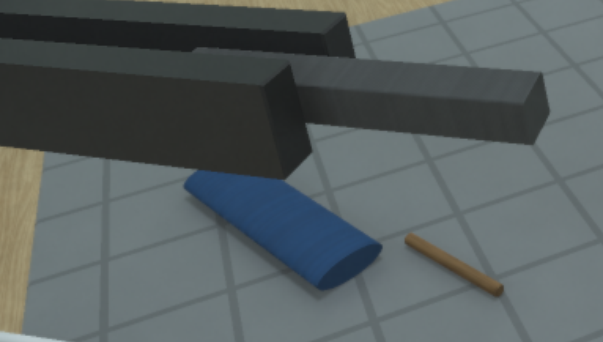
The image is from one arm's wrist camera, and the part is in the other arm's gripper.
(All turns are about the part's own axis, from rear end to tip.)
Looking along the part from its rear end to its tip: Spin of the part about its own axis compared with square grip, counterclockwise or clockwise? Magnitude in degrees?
7 deg clockwise

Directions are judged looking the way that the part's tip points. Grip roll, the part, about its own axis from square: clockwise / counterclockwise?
clockwise

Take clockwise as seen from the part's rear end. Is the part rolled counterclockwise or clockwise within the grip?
clockwise
